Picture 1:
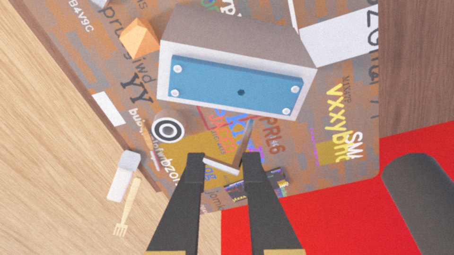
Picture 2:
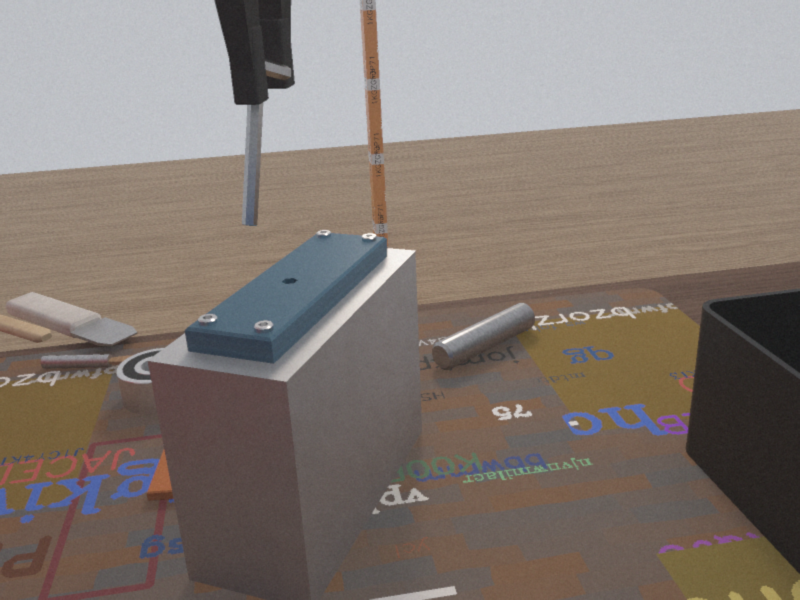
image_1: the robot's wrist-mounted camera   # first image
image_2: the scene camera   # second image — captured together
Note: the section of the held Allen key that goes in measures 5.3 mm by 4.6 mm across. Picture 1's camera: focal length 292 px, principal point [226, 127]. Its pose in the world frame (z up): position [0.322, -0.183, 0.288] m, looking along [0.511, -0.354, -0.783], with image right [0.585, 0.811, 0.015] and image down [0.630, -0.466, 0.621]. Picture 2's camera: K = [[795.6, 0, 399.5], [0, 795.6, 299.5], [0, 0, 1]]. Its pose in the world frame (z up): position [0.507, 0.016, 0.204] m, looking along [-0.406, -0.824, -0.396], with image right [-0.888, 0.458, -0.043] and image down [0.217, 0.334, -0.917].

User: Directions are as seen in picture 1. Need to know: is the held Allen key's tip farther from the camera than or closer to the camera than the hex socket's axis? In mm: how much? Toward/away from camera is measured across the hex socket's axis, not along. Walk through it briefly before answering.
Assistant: Picture 1: tip at [251, 121], hex socket at [241, 92]
Picture 2: tip at [249, 225], hex socket at [289, 281]
Let g be the gap along the axis, d the offset away from picture 1's camera, and s the offset to the right in picture 1
s ≈ 5.0 mm
In picture 1 it looks 21.3 mm out along the axis: 0.53 g + 0.85 d - 0.02 s = 21.3
In picture 2 it looks 20.4 mm out along the axis: 0.93 g + 0.06 d - 0.36 s = 20.4
Solving: g = 23.2 mm, d = 10.7 mm
So: Farther, 10.7 mm
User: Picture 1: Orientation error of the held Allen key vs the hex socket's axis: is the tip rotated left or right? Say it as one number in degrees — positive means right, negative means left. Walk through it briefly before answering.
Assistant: Tip at [251, 121]
50 mm back along its center line: [235, 166]
If it were straight, that would be at [258, 173]
The difference has a component of 21.4 px left
At about 1.73 px/mm, that's 21.4 / 1.73 = 12.4 mm
Its tail end leans asin(12.4 / 50) = 14° that way, so its tip points right
So: 14
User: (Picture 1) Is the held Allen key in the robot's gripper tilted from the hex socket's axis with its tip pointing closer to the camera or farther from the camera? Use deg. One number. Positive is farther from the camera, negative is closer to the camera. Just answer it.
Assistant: 7
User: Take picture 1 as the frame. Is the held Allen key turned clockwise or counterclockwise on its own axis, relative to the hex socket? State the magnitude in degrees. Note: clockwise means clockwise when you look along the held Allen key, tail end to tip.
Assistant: Can't tell exactly from this view: somewhere between 18 deg clockwise and 16 deg counterclockwise. A closer look or another angle would help.
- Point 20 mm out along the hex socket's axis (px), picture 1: [242, 107]
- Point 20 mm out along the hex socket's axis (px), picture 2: [283, 228]
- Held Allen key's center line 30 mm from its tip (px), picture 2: [253, 136]
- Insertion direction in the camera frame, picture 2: [0.04, 0.92, 0.40]
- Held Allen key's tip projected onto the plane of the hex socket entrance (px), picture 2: [257, 287]
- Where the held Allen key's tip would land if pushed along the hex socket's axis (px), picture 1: [249, 103]
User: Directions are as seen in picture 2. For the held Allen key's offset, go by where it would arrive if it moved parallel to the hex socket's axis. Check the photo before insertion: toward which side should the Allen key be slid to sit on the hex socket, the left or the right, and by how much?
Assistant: The right, 11.6 mm
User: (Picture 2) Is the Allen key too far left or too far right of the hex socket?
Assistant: left
